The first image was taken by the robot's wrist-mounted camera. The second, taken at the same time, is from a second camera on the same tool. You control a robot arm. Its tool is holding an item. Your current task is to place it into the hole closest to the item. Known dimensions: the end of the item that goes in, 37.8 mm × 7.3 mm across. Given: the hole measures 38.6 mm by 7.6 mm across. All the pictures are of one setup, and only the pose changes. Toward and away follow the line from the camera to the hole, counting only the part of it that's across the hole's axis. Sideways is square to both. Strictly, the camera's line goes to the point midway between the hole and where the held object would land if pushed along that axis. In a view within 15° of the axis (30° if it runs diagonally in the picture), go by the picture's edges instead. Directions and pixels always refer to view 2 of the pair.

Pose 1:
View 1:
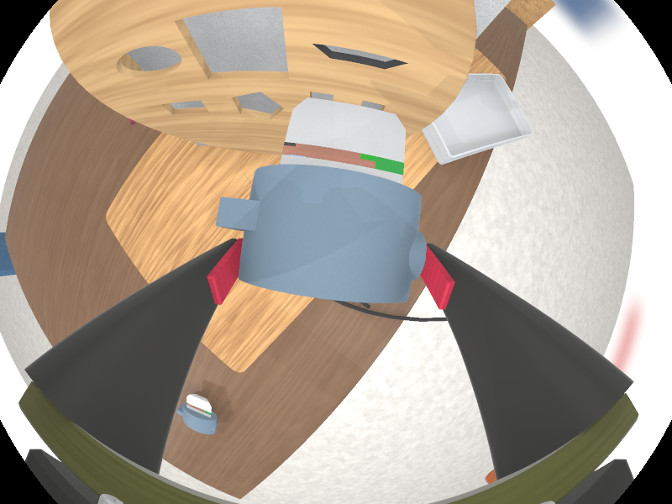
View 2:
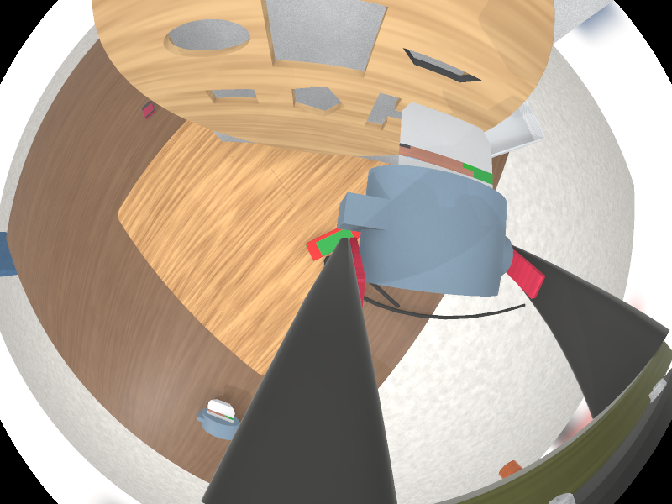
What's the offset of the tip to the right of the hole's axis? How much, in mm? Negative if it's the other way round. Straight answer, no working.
0
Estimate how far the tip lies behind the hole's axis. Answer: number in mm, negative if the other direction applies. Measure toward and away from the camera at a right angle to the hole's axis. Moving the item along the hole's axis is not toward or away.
0
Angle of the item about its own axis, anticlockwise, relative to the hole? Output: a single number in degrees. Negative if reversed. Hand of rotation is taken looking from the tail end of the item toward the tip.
0
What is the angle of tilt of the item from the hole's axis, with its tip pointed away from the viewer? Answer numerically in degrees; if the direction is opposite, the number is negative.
0
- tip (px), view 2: (445, 118)
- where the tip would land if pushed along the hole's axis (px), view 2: (441, 68)
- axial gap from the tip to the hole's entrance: 28 mm

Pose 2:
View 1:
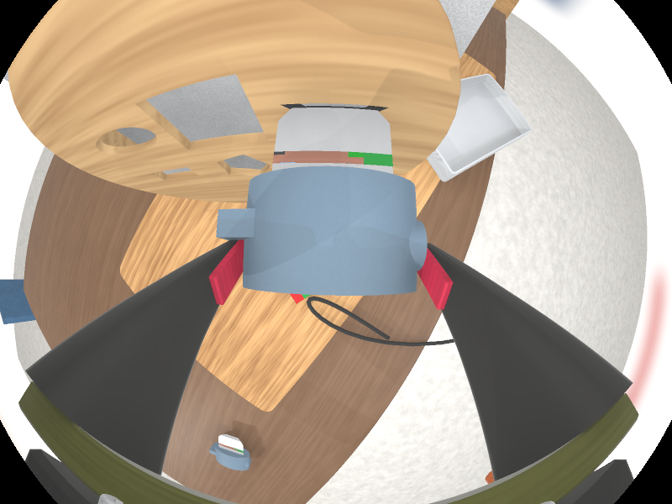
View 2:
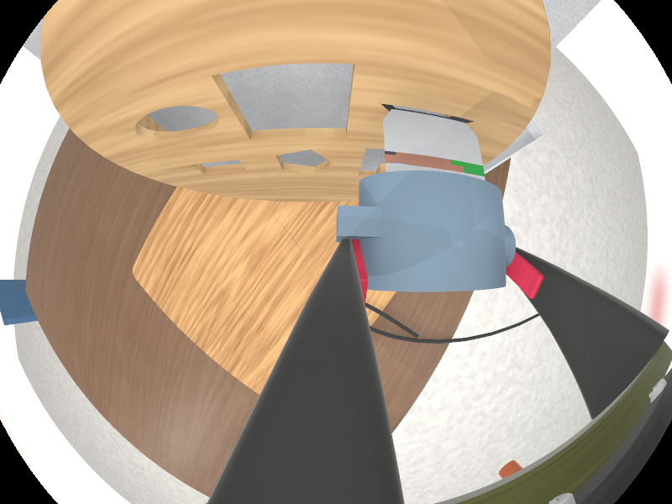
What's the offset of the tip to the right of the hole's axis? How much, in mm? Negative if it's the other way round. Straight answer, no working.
0
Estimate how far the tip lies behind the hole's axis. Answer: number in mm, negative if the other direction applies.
0
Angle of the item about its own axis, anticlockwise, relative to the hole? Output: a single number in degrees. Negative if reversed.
0
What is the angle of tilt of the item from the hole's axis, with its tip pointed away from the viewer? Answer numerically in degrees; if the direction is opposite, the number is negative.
0
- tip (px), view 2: (428, 119)
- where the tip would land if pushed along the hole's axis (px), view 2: (427, 116)
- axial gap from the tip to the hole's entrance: 1 mm
